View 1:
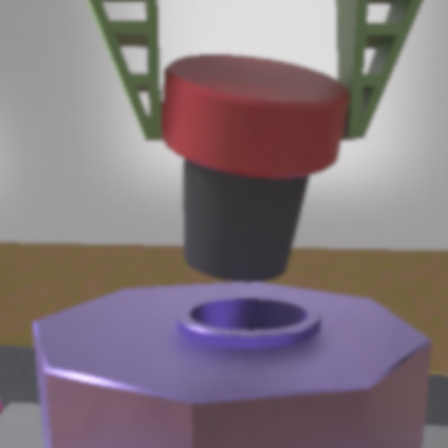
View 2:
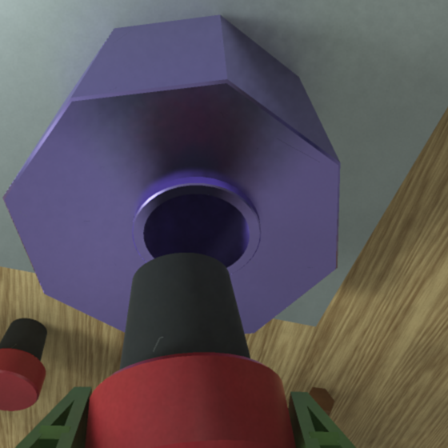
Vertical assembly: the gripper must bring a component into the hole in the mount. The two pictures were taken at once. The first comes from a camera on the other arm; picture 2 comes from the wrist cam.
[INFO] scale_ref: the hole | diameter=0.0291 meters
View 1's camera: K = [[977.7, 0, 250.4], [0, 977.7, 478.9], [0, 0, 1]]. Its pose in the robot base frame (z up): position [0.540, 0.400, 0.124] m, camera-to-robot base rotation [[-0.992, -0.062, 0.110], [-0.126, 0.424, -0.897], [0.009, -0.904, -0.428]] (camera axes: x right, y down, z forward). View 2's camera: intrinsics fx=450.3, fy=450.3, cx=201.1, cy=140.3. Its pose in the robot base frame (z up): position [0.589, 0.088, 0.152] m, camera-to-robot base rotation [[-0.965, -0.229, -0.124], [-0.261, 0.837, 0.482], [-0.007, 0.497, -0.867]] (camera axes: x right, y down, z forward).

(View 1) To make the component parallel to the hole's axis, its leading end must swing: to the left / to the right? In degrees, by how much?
6° right
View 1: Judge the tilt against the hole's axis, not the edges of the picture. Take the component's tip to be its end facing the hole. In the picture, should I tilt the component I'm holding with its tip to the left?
No
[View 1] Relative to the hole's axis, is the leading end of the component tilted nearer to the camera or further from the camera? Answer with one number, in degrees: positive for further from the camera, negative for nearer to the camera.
10
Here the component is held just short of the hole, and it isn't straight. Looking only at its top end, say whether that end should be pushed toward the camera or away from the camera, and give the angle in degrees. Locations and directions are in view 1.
Away from the camera, 10°
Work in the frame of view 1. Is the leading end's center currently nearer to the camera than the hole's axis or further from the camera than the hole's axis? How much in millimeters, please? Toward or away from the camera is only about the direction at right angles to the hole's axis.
3 mm nearer
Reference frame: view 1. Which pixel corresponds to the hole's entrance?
(248, 313)
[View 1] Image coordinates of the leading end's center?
(235, 260)
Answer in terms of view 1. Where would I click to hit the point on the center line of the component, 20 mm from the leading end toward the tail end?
(245, 176)
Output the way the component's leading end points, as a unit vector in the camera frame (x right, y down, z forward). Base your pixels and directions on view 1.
[-0.12, 0.81, 0.57]
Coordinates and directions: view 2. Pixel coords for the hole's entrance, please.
(196, 236)
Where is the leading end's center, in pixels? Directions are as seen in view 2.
(181, 282)
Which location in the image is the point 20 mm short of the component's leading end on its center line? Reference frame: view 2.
(185, 363)
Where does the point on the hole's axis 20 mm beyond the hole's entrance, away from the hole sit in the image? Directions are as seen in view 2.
(195, 294)
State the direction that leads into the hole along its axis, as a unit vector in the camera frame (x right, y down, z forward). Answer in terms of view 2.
[0.01, -0.50, 0.87]
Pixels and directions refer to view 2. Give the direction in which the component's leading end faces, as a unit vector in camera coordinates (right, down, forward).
[-0.08, -0.65, 0.76]
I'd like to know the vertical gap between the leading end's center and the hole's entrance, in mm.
14
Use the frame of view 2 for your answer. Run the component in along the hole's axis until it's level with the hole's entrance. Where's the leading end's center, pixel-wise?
(183, 244)
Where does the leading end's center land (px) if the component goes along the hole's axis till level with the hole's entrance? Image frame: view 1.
(235, 317)
